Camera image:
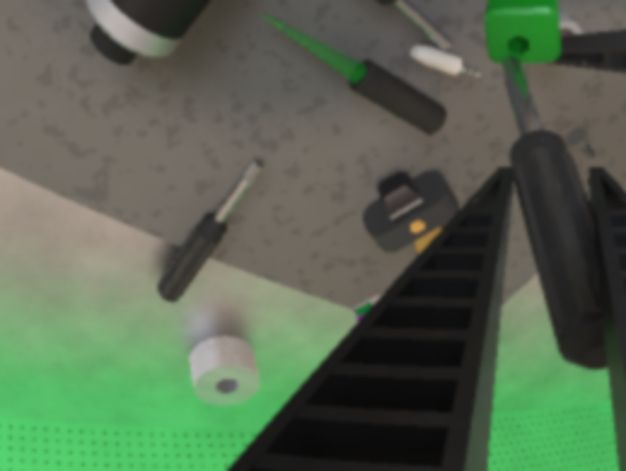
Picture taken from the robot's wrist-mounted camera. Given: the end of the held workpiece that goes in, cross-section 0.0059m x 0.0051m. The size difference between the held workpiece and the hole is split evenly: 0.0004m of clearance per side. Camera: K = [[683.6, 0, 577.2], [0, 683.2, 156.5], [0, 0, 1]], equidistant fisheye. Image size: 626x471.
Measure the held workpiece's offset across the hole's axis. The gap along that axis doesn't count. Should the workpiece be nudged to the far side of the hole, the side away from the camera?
No
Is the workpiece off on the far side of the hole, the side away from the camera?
Yes
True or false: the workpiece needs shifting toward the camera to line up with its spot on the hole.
True
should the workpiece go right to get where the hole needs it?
yes
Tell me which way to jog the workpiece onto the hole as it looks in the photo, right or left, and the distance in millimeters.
Right, 1.9 millimeters
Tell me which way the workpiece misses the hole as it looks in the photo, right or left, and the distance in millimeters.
Left, 1.9 millimeters
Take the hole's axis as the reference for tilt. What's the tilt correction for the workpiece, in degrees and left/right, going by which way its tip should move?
11.3° right
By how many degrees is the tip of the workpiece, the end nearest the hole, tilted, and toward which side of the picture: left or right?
11.3° to the left
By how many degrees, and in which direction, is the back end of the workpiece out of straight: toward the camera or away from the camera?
5.0°, toward the camera
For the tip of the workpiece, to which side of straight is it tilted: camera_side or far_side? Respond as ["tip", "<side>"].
["tip", "far_side"]
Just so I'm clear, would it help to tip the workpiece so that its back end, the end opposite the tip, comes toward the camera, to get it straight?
No
